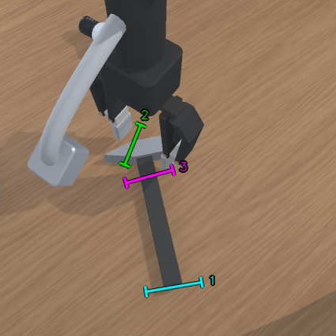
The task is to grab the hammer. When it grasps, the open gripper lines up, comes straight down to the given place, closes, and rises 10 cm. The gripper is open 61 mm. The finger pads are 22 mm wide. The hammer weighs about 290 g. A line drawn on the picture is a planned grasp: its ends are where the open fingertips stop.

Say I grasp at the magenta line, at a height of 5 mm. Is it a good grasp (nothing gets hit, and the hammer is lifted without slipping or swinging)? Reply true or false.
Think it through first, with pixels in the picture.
Open fingertips: [125, 182] and [172, 169]
Way in: clear.
The fingers overlap it by 11 mm from their tips.
Width at the pads: 20 mm
Once gripped, the pads press on it head-on.
Weight: about 290 g
Center of mass: [146, 157], 24 mm horizontally from the middle of where it's gripped
The pads can hold that.
Answer: true
